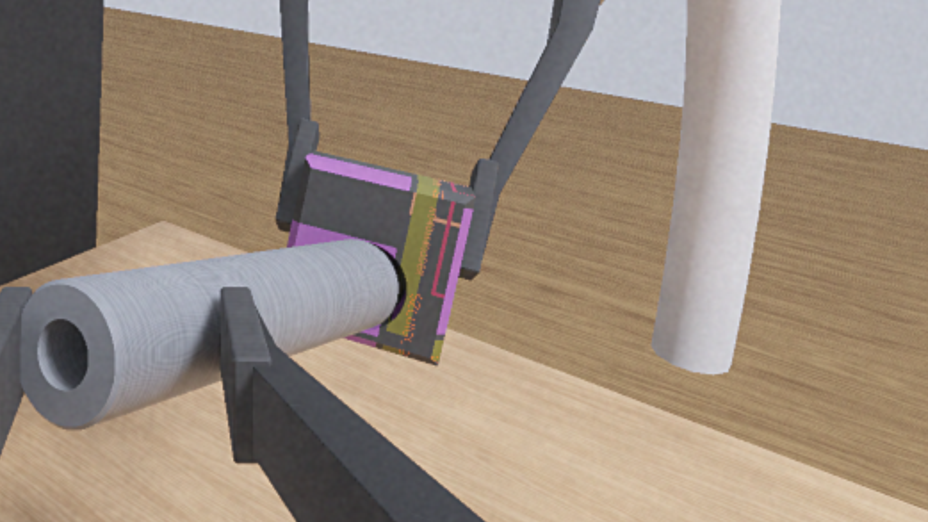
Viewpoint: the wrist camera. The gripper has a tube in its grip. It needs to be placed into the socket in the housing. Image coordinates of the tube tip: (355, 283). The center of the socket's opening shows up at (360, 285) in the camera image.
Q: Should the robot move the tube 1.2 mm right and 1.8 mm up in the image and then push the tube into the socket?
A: No. That move goes the wrong way. Swing the tube's back end 20° right and 5° down in the image, pivoting on its tip. Move the tube 1.2 mm right and 1.8 mm down in the image. Then slide it straight in.
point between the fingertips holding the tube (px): (126, 329)
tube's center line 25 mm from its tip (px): (315, 293)
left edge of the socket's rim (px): (315, 282)
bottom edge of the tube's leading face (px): (353, 328)
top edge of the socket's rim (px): (360, 241)
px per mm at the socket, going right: 3.6

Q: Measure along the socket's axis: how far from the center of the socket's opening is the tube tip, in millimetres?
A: Can't tell exactly from nearly end-on: probably 0 to 19 mm. A side view would settle it.
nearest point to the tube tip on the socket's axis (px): (359, 290)
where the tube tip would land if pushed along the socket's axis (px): (356, 279)
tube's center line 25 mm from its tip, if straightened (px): (348, 306)
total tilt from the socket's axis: 21°
